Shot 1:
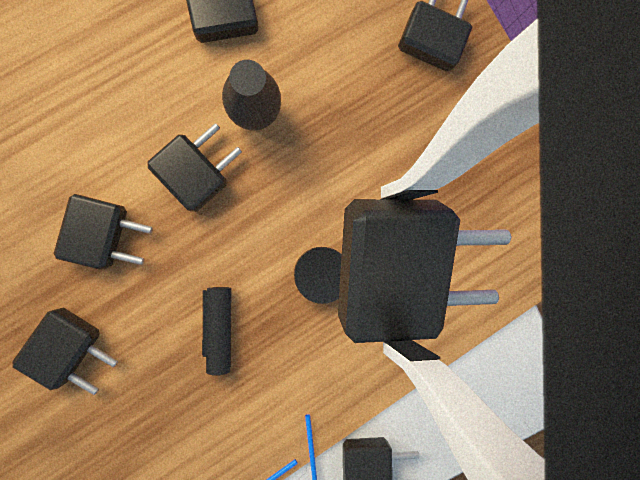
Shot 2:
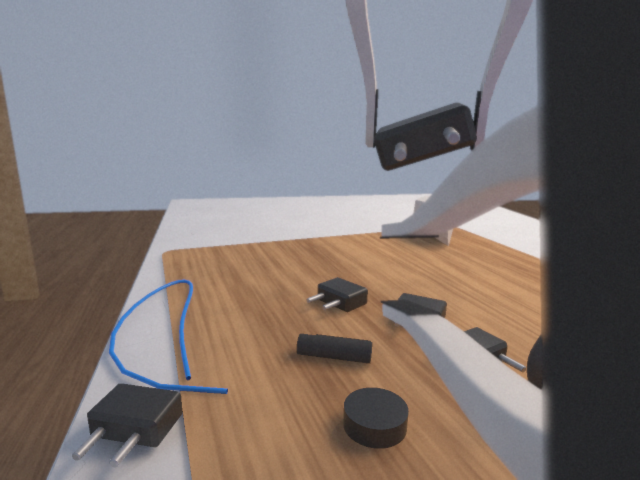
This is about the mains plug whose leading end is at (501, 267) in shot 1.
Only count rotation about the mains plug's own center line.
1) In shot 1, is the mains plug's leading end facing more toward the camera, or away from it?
away
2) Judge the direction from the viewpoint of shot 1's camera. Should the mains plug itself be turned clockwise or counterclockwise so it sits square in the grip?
counterclockwise
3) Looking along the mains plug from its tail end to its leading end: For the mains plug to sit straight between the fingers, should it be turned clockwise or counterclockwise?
counterclockwise
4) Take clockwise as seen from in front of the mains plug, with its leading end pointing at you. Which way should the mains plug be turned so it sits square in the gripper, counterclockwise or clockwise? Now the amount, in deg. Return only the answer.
20° clockwise
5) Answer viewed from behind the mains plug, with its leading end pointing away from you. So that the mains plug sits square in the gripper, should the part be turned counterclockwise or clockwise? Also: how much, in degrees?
20° counterclockwise
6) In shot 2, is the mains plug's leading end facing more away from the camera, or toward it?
toward
